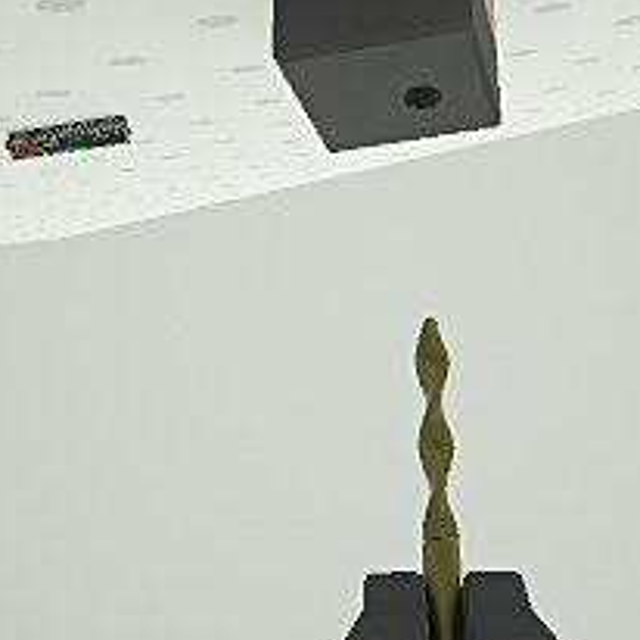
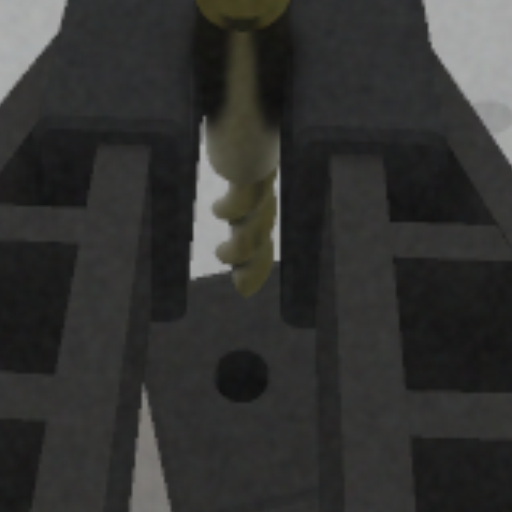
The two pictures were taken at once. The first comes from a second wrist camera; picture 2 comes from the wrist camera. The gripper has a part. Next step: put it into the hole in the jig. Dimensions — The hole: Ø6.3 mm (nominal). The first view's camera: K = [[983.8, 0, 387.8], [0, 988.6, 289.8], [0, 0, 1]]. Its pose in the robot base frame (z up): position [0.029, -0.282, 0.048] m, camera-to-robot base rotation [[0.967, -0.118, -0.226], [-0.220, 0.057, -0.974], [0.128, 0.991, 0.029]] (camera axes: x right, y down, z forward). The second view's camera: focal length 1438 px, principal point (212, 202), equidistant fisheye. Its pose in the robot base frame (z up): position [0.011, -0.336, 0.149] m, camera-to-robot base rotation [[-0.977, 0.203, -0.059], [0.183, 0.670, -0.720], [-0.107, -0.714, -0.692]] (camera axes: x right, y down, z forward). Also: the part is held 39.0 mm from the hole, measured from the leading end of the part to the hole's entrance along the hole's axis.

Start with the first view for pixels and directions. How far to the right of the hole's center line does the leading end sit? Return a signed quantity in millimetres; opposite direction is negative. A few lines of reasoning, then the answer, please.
Leading end at (430, 324), hole at (422, 97)
Gap along the axis ≈ 39.0 mm
Pushed straight in, it lands at (422, 100)
Its miss has a component of 0.3 px right
Scale that way ≈ 6.19 px/mm
Offset = 0.3 / 6.19 = 0.0 mm
So: 0.0

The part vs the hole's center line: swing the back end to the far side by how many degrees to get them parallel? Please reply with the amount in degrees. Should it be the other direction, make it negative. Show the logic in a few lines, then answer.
If it were straight, the part would be seen about 67° from end-on
It's seen about 66° from end-on
Its back end leans 67 - 66 = 1° to the near side, so its leading end points to the far side
So: 1

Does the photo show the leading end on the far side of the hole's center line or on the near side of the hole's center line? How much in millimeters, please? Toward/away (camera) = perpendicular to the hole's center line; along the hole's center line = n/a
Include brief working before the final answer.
The first view: leading end at (430, 324), hole at (422, 97)
The second view: leading end at (244, 270), hole at (241, 376)
Let g be the gap along the axis, d the offset away from the first view's camera, and s the offset to the right in the first view
s ≈ 0.0 mm
In the first view it looks 32.2 mm out along the axis: 0.81 g + 0.58 d = 32.2
In the second view it looks 9.2 mm out along the axis: 0.22 g + 0.98 d - 0.05 s = 9.2
Solving: g = 39.4 mm, d = 0.6 mm
So: 0.6 mm to the far side

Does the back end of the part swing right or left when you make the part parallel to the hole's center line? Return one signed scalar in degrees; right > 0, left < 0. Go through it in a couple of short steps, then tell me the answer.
Leading end at (430, 324)
30 mm back along its center line: (440, 532)
If it were straight, that would be at (437, 533)
The difference has a component of 2.4 px right
At about 7.56 px/mm, that's 2.4 / 7.56 = 0.3 mm
Its back end leans asin(0.3 / 30) = 1° that way, so its leading end points left
So: -1
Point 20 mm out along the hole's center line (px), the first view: (426, 206)
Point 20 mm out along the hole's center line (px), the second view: (243, 332)
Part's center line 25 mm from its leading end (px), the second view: (243, 179)
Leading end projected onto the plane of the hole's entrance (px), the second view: (241, 369)
